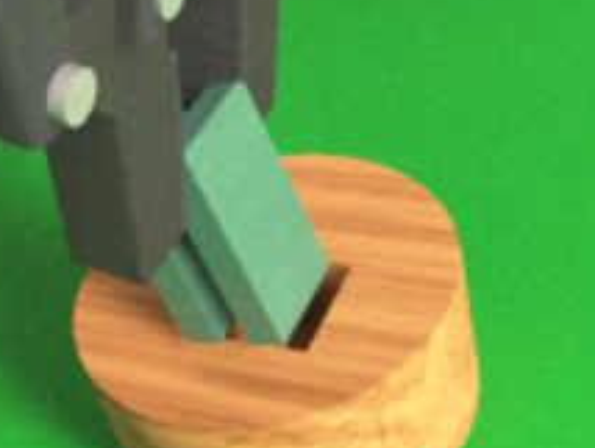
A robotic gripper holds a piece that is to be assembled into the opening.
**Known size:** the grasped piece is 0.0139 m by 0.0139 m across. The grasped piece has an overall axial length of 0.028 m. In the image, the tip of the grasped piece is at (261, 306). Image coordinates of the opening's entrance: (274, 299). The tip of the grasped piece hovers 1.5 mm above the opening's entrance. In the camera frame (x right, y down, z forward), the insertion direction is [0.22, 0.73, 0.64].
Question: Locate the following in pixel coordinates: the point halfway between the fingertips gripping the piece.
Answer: (179, 176)
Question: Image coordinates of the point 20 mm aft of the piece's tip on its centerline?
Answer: (192, 177)
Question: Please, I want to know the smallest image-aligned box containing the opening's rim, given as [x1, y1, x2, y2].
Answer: [196, 253, 352, 350]
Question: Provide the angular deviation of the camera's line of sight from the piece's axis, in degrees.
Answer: 55 deg
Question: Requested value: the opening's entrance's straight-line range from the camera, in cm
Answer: 14.6 cm
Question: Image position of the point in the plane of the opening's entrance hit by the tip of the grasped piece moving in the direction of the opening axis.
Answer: (263, 314)
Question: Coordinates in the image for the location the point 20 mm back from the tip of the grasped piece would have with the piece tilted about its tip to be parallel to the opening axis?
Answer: (221, 178)
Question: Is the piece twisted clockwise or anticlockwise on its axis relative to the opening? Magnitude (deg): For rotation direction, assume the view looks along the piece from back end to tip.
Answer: Clockwise, 1 deg
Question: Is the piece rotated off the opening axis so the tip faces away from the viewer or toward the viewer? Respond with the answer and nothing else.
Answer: Toward
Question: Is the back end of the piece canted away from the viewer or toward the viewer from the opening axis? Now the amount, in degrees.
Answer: Away, 7 deg
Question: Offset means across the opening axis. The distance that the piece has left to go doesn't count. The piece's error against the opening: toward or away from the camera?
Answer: Toward
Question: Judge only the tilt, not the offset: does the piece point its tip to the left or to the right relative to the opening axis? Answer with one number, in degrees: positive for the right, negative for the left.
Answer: 9
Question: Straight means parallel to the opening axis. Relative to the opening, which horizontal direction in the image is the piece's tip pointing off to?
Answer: Right
